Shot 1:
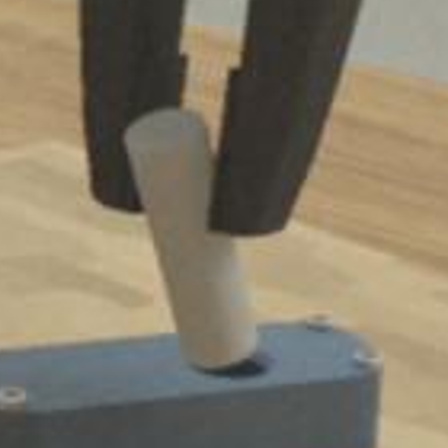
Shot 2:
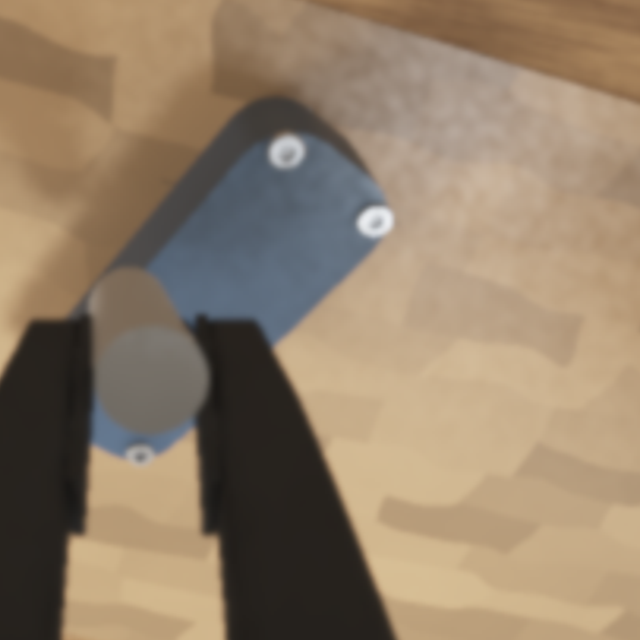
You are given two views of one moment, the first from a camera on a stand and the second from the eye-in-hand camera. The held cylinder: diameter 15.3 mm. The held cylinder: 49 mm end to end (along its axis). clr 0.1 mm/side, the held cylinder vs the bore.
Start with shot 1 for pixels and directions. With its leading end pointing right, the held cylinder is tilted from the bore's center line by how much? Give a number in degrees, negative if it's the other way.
+14

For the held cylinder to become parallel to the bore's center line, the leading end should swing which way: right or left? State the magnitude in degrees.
left, 14 degrees

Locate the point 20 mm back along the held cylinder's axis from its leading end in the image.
(198, 260)

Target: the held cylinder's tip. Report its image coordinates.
(220, 344)

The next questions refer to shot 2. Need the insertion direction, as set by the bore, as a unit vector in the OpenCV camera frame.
[0.00, -0.54, 0.84]

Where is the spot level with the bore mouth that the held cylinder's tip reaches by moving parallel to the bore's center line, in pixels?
(129, 278)

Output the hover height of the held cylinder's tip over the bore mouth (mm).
10.6 mm

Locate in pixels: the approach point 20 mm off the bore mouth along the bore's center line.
(164, 405)

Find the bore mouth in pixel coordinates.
(162, 346)

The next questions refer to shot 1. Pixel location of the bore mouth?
(230, 362)

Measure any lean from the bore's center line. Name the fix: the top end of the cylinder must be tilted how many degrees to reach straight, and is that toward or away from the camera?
16 degrees away from the camera

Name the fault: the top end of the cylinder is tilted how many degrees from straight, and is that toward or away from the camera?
16 degrees toward the camera

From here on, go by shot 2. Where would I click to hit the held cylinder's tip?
(128, 305)

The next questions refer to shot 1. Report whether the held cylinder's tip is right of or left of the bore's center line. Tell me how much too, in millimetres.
left, 2.2 mm

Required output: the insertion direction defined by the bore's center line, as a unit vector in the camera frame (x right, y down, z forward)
[-0.07, 0.93, 0.36]

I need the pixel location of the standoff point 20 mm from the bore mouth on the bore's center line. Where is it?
(234, 270)

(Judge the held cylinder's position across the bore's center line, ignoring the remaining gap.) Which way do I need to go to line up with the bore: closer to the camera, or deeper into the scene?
Deeper into the scene.

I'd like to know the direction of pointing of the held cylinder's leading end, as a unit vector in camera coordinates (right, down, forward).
[0.16, 0.79, 0.60]

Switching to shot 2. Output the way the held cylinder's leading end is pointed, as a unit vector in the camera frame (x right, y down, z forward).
[-0.08, -0.21, 0.97]

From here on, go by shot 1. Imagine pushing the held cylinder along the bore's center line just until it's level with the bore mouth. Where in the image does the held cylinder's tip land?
(217, 394)

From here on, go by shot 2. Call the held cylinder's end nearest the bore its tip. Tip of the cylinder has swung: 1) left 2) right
1

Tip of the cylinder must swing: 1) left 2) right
2
